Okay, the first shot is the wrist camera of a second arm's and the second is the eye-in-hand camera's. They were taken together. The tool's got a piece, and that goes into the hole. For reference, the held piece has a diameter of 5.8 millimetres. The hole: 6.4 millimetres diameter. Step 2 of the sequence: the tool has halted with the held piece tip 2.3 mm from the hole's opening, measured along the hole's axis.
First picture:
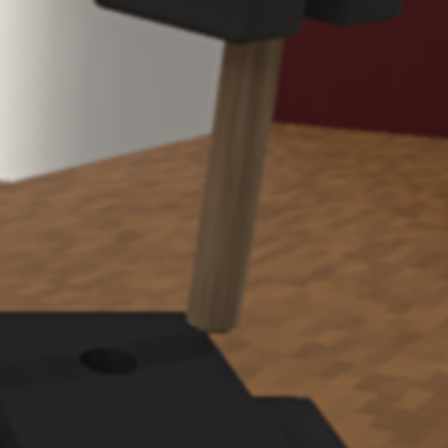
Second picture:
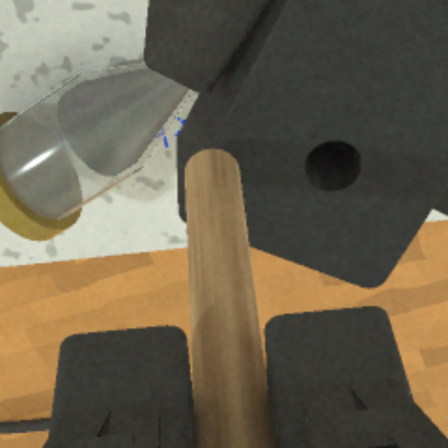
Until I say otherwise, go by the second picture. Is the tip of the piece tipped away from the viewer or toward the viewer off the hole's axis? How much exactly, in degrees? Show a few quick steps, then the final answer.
Tip at (211, 170)
30 mm back along its center line: (227, 359)
If it were straight, that would be at (227, 359)
The difference has a component of 0.0 px toward the viewer
At about 9.65 px/mm, that's 0.0 / 9.65 = 0.0 mm
Its back end leans asin(0.0 / 30) = 0° that way
Final answer: 0°
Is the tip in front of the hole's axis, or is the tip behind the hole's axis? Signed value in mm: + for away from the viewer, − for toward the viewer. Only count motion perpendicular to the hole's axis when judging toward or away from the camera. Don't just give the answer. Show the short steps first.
The second picture: tip at (211, 170), hole at (333, 166)
The first picture: tip at (212, 324), hole at (109, 361)
Let g be the gap along the axis, d the offset away from the second picture's camera, and s the offset to the right in the second picture
s ≈ -12.9 mm
In the second picture it looks -3.1 mm out along the axis: 0.52 g + 0.85 d + 0.09 s = -3.1
In the first picture it looks 5.6 mm out along the axis: 0.9 g + 0.27 d - 0.35 s = 5.6
Solving: g = 2.3 mm, d = -3.7 mm
Final answer: -3.7
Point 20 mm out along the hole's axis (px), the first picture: (128, 189)
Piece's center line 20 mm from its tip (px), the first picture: (237, 155)
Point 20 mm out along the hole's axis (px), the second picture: (364, 275)
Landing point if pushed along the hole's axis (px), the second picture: (211, 159)
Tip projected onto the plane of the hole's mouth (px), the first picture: (209, 342)
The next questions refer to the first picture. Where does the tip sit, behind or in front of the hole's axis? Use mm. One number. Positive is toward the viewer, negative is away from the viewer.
-8.4
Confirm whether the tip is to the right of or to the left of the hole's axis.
Right
